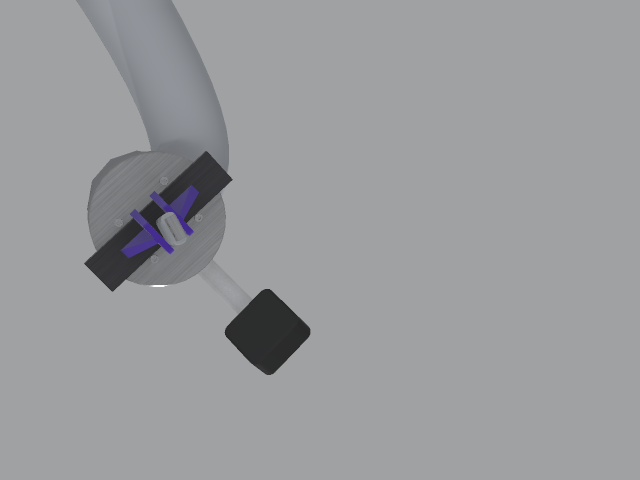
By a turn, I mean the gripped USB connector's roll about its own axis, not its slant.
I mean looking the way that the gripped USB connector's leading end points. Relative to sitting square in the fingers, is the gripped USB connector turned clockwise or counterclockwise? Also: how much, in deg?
Counterclockwise, 15.0°
